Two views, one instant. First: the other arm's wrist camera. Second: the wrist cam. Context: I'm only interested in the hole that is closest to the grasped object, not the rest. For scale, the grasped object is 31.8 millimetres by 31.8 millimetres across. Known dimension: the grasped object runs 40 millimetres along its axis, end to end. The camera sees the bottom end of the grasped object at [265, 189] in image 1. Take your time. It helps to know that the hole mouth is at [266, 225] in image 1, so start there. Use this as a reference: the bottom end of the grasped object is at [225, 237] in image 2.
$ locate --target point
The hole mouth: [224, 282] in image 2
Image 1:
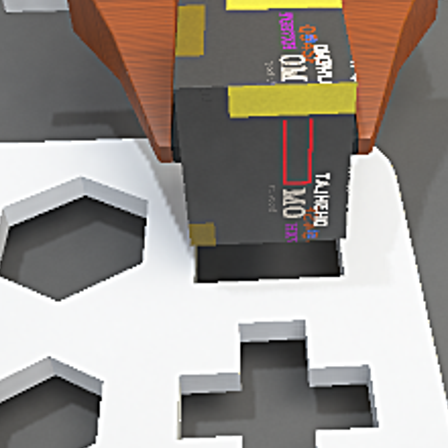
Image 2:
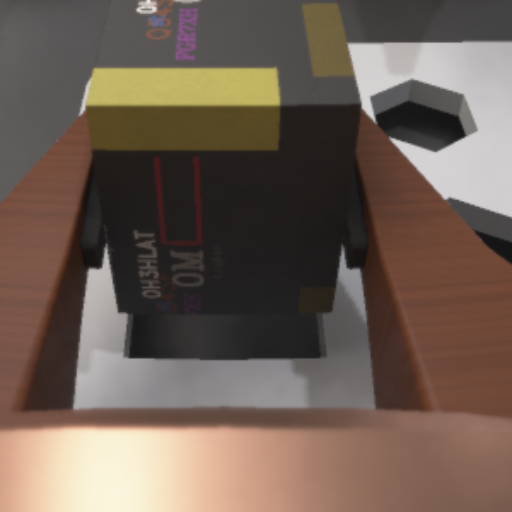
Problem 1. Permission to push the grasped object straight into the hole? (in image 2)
Yes. It's lined up and straight, so push it straight in.
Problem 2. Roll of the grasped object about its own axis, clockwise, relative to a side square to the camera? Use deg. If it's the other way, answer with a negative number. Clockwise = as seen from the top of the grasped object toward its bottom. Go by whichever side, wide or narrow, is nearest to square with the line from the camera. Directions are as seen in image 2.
0
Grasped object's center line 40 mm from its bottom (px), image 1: [262, 34]
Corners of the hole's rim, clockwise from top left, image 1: [196, 179], [330, 174], [344, 276], [193, 283]
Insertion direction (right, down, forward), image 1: [-0.01, 0.73, 0.68]
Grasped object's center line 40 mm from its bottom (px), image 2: [223, 31]
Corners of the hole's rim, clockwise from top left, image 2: [138, 214], [310, 214], [326, 357], [123, 357]
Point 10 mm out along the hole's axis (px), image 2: [225, 244]
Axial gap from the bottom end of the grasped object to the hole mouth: 12 mm
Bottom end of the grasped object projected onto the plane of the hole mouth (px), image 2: [224, 281]
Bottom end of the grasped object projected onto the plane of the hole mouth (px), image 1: [266, 226]
